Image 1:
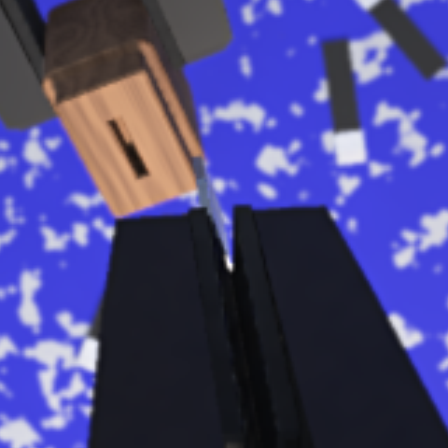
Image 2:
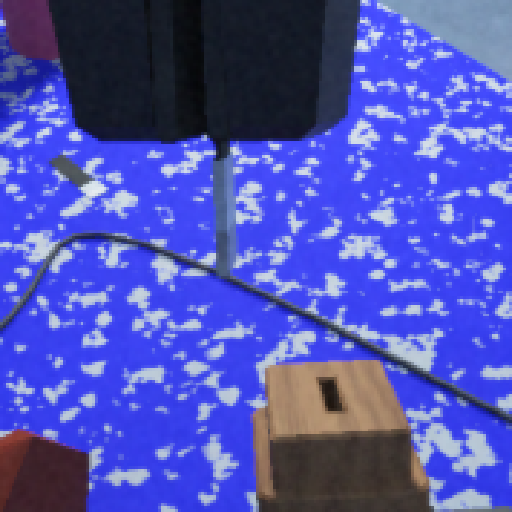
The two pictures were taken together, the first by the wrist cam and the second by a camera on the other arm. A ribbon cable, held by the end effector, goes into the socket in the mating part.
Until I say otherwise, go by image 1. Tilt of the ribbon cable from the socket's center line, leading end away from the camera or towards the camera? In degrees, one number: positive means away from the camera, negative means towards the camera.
-1.6
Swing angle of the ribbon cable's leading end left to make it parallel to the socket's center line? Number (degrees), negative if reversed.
+0.8
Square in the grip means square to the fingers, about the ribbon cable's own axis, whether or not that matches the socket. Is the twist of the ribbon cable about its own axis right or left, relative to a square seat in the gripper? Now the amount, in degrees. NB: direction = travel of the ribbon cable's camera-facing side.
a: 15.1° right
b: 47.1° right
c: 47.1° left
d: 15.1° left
d
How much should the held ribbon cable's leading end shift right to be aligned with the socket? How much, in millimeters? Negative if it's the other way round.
-8.8
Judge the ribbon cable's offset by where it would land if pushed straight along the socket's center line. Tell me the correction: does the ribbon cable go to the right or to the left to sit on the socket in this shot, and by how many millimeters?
To the left, 8.8 millimeters
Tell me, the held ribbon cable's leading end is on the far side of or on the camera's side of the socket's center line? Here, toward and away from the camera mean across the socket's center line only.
camera's side
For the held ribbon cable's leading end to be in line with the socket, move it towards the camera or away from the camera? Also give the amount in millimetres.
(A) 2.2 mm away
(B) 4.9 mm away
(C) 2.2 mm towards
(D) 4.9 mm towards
A
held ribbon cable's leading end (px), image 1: (207, 186)
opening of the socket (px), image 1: (128, 148)
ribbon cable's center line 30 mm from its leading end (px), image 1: (244, 402)
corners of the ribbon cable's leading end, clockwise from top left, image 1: (192, 157), (201, 154), (222, 213), (213, 215)
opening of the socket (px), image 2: (331, 393)
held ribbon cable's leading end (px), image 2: (227, 267)
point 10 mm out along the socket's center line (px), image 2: (327, 291)
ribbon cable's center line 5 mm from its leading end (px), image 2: (225, 212)
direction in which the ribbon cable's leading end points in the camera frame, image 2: [0.03, 0.96, 0.28]
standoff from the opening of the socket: 12.7 mm
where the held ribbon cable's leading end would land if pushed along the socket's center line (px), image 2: (235, 398)
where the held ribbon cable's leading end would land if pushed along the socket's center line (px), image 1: (195, 124)
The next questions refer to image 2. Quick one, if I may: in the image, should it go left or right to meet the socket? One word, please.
right
